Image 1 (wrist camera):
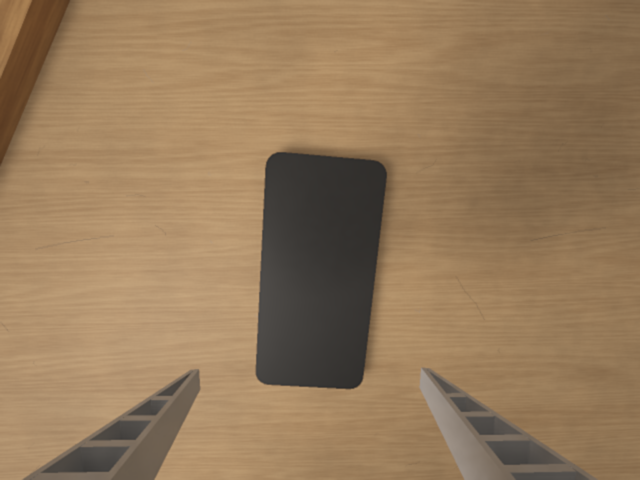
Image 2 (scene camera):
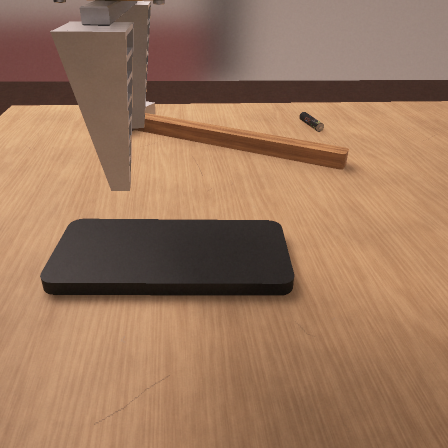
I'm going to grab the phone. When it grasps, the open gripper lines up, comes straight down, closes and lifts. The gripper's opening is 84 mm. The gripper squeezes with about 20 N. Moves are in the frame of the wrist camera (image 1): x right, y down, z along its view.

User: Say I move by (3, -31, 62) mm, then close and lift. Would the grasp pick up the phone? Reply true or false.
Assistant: true

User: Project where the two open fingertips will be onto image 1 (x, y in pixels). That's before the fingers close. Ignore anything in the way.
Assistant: (251, 275) and (388, 276)

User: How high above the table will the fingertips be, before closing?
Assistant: 4 mm
